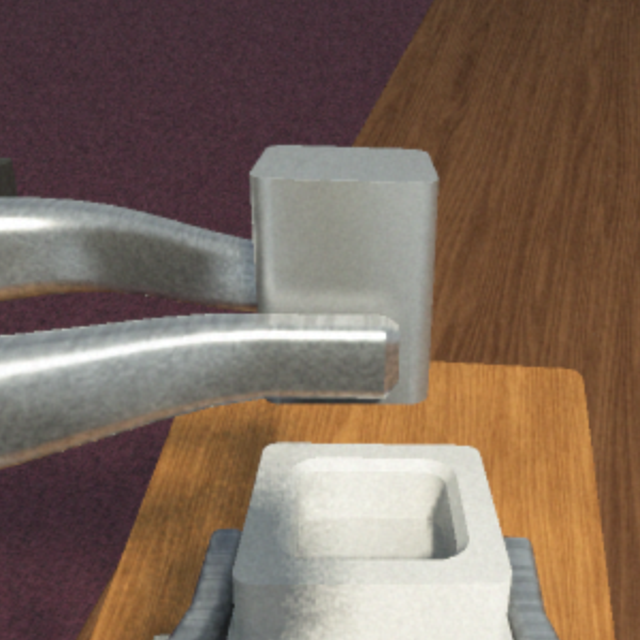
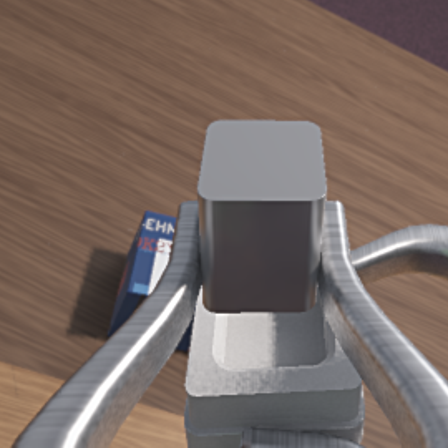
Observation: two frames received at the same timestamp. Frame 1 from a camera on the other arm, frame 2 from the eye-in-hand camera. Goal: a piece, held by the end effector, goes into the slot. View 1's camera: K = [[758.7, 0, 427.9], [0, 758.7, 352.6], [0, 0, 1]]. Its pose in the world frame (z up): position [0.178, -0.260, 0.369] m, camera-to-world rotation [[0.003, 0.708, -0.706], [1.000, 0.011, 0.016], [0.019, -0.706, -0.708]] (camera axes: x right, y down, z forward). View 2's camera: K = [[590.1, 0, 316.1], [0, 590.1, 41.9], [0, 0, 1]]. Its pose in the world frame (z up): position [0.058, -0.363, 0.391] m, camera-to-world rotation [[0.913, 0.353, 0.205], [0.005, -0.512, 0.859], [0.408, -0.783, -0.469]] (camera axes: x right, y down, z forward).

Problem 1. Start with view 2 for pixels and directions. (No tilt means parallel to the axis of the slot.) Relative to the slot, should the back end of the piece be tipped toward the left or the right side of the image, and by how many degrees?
Toward the left side, 2 degrees
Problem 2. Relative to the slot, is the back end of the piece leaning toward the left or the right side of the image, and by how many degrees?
Toward the right side, 2 degrees
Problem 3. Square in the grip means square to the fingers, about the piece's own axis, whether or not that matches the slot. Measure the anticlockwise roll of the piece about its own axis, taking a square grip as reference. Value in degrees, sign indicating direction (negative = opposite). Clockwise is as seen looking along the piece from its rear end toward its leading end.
0
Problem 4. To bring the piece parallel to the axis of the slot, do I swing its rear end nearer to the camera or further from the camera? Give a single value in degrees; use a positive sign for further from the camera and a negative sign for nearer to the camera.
+1
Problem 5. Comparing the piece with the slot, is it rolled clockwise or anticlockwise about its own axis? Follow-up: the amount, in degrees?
0°
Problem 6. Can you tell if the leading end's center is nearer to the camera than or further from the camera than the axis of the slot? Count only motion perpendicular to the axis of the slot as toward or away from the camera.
Nearer
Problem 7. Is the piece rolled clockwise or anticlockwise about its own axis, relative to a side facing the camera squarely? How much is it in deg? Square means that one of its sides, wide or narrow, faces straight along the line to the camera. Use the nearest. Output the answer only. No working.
0°
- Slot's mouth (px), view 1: (373, 503)
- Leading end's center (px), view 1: (346, 367)
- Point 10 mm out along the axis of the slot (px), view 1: (375, 452)
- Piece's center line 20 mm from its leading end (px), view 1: (346, 248)
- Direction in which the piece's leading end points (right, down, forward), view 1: [-0.04, 0.91, 0.42]
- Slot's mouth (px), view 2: (274, 313)
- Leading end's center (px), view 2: (260, 265)
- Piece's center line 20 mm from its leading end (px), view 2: (262, 202)
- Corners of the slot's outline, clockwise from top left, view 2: (226, 273), (322, 269), (330, 360), (218, 365)
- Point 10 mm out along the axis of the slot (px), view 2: (274, 287)
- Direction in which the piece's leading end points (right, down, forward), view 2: [-0.06, 0.87, 0.49]
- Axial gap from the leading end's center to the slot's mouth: 24 mm
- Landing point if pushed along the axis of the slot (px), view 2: (263, 331)
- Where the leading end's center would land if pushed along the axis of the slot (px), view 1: (344, 493)
